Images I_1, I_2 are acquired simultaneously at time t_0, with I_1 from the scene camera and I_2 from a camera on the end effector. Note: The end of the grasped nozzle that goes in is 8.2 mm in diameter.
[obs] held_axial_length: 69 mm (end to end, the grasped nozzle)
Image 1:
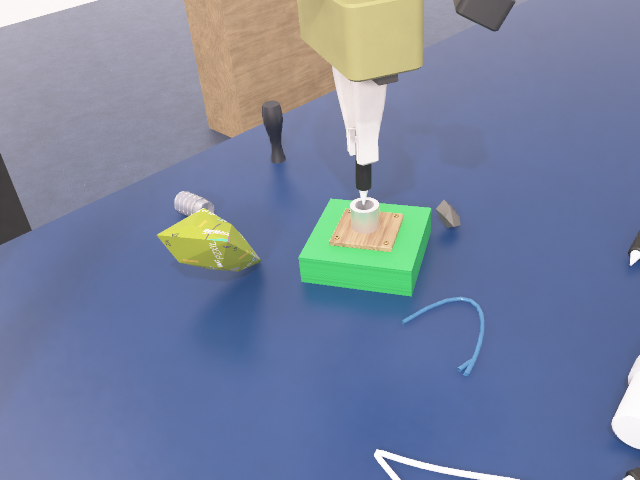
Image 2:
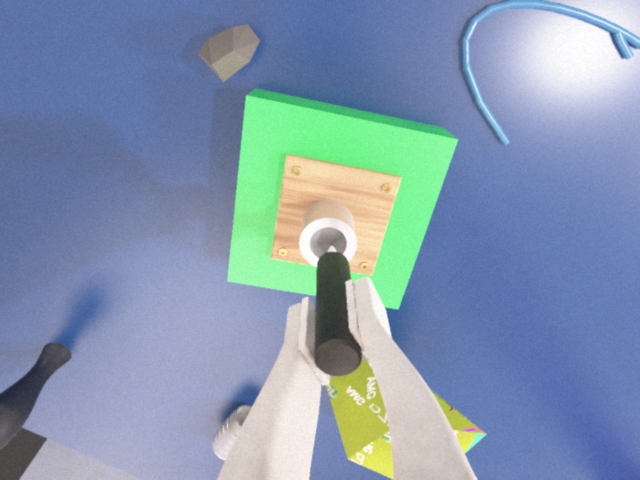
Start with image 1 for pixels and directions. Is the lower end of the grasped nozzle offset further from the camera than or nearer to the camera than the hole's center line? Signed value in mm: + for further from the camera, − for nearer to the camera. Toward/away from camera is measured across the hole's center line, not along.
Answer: -1.4
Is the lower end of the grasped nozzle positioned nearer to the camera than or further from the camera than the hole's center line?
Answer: nearer
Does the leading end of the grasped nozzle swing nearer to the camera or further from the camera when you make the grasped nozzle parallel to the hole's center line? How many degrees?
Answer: 1 degree nearer
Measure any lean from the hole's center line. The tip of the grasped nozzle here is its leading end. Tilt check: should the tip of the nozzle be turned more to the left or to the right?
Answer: right
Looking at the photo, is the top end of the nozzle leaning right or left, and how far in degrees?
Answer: Right, 3°
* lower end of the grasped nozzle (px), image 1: x=363, y=203
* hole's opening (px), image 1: x=364, y=204
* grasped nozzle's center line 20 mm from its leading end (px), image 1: x=363, y=182
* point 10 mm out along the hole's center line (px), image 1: x=363, y=194
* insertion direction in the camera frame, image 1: [0.08, 0.82, 0.57]
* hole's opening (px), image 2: x=328, y=244
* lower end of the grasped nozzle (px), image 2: x=331, y=247
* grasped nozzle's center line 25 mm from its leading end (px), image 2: x=333, y=277
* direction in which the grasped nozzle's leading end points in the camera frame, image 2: [-0.01, -0.43, 0.90]
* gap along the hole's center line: 1.8 mm
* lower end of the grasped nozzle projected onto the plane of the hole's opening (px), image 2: x=331, y=245
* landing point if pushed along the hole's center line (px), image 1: x=363, y=205
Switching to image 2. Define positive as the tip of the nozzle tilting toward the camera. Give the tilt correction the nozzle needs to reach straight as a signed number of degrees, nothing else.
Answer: 3
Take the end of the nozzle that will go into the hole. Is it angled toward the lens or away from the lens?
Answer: Away from the lens
